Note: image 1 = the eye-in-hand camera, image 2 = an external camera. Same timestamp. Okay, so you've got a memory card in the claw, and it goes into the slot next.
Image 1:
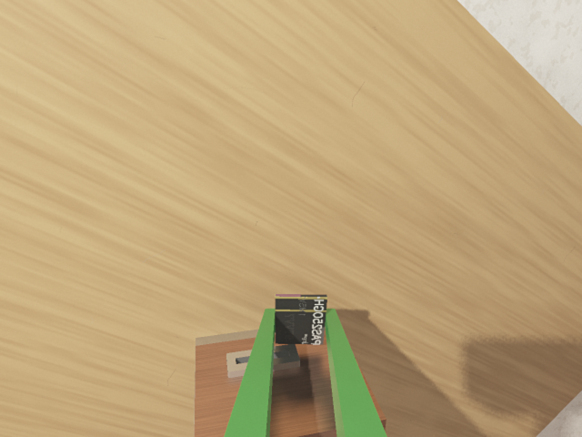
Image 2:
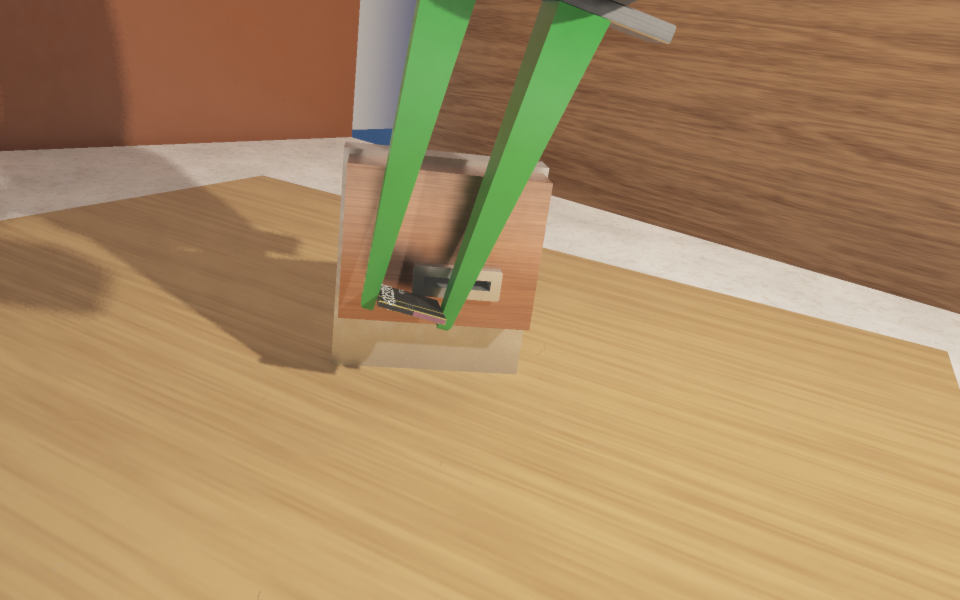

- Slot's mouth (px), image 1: [262, 357]
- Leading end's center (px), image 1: [299, 342]
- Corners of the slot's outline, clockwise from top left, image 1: [235, 358], [288, 350], [290, 355], [236, 364]
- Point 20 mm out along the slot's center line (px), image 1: [261, 322]
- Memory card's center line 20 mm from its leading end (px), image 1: [300, 314]
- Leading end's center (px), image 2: [406, 294]
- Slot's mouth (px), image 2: [457, 283]
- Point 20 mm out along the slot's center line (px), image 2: [462, 303]
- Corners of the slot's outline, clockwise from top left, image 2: [424, 276], [491, 281], [489, 291], [423, 286]
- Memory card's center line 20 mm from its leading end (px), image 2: [410, 305]
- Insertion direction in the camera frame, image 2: [-0.12, -0.36, 0.92]
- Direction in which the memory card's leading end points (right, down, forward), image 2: [-0.15, -0.20, 0.97]
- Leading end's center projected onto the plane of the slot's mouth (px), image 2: [406, 293]
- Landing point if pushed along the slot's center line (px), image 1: [299, 343]
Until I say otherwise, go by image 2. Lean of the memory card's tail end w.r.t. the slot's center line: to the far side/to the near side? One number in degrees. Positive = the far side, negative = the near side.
-9
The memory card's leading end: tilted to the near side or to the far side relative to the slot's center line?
Far side
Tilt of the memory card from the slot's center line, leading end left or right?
Left
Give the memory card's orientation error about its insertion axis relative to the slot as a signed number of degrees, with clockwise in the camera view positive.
12°
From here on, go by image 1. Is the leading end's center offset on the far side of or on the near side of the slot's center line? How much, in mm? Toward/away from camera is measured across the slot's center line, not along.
8.9 mm to the far side
